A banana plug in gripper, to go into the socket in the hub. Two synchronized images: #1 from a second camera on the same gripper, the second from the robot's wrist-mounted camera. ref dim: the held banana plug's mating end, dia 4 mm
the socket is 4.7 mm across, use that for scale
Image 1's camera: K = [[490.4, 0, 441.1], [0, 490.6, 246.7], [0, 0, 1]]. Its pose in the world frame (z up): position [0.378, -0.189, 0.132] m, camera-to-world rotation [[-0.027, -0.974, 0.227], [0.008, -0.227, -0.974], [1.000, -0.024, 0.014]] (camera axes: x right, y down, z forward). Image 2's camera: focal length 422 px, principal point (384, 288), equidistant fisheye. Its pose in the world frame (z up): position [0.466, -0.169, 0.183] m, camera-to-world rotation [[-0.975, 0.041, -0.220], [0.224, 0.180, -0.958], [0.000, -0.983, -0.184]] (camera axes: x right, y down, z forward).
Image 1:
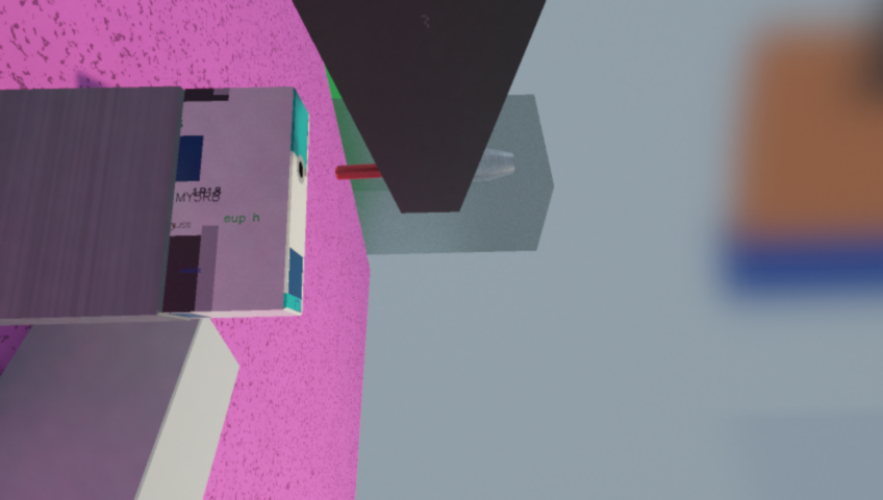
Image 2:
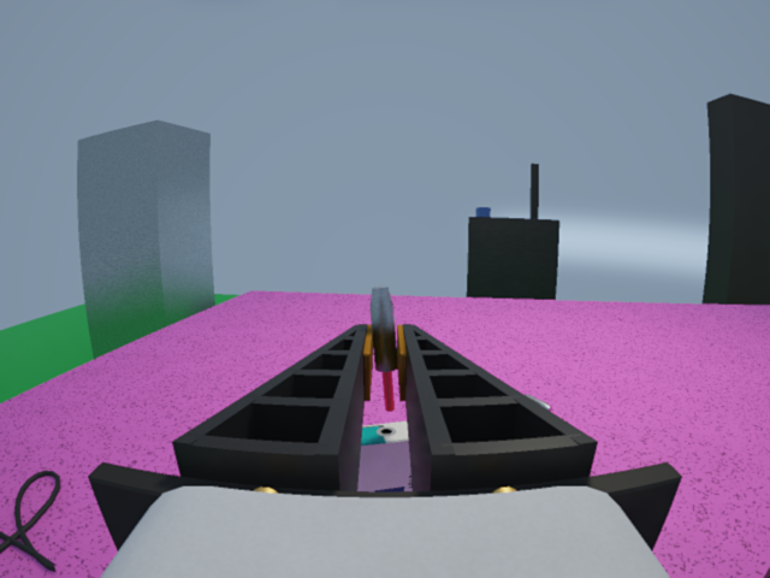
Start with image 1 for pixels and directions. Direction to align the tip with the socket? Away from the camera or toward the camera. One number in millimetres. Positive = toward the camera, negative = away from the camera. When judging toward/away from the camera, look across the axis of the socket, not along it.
-0.9
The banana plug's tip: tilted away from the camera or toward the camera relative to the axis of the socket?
toward
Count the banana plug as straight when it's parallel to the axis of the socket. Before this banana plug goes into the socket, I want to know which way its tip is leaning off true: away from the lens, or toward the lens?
Toward the lens
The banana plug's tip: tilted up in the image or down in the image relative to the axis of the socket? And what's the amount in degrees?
2 deg down
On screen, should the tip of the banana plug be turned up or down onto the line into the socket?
up
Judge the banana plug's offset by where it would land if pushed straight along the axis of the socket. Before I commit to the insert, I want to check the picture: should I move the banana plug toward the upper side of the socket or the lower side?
Move it toward the upper side in the picture.
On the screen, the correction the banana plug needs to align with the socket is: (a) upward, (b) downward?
(a) upward
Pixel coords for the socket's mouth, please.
(300, 169)
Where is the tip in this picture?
(335, 172)
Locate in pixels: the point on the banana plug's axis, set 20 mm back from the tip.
(408, 168)
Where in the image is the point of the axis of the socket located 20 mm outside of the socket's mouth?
(372, 167)
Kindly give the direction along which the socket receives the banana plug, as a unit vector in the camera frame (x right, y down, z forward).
[-1.00, 0.02, -0.01]
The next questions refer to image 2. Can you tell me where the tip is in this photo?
(390, 410)
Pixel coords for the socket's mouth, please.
(386, 431)
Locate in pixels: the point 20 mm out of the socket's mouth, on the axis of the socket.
(386, 387)
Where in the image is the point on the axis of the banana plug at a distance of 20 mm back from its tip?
(386, 363)
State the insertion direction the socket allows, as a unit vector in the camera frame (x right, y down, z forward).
[0.00, 0.98, 0.18]
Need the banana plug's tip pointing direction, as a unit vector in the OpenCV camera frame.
[0.08, 0.99, 0.13]
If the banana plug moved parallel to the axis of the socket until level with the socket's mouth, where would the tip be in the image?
(389, 431)
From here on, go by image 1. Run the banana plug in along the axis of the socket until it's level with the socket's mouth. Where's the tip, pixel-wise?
(300, 173)
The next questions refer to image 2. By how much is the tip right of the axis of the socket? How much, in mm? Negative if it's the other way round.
1.4
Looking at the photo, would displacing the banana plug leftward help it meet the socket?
Yes
